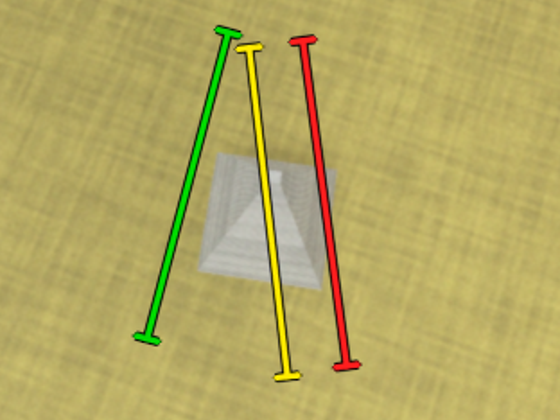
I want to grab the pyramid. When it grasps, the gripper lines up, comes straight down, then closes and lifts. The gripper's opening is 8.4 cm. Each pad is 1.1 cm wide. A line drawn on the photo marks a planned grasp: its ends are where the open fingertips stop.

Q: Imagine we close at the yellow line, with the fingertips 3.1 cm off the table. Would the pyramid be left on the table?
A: No
